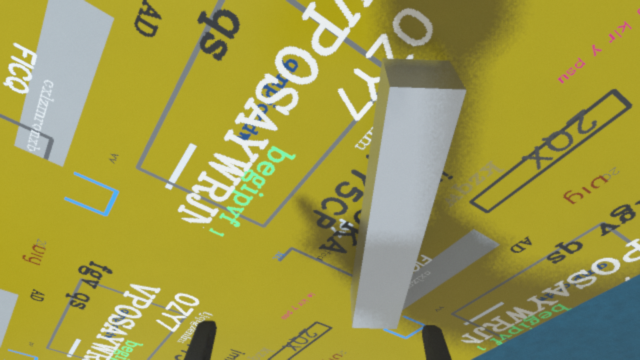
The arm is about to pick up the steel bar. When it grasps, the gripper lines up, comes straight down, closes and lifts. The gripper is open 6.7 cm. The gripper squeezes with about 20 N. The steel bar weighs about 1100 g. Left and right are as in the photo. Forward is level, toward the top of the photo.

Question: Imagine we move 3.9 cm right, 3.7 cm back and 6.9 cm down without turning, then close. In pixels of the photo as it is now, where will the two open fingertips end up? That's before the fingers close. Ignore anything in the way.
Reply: [332, 242] and [462, 244]

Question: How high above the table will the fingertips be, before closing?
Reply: 3.2 cm

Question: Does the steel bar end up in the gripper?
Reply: No.
